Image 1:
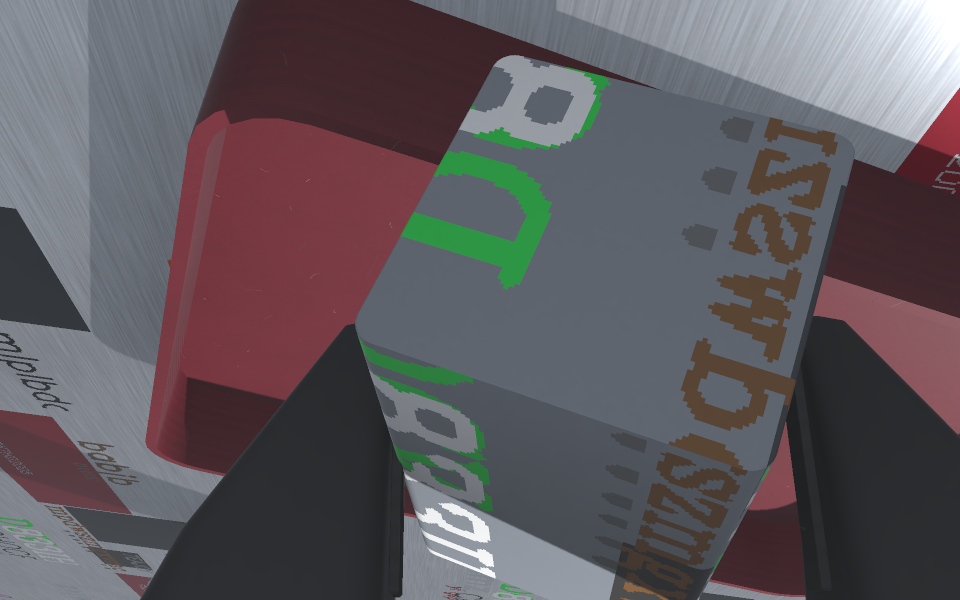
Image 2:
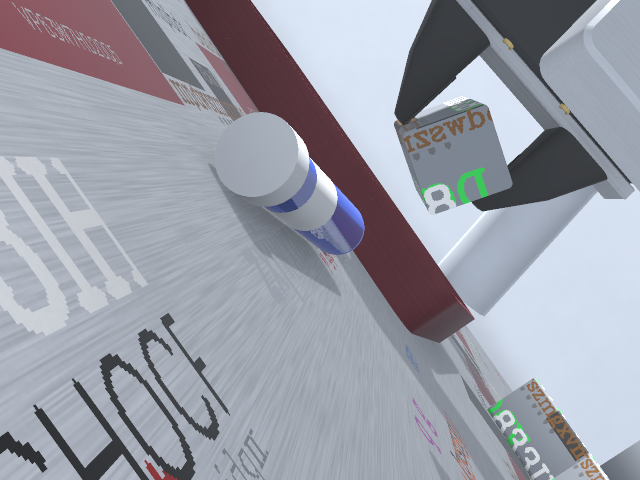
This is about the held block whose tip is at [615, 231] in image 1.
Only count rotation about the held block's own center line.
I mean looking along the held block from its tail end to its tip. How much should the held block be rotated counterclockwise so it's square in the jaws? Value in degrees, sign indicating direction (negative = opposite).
-22.6

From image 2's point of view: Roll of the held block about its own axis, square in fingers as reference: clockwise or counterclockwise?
clockwise

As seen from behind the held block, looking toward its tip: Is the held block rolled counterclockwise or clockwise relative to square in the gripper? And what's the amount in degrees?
counterclockwise, 22.6 degrees
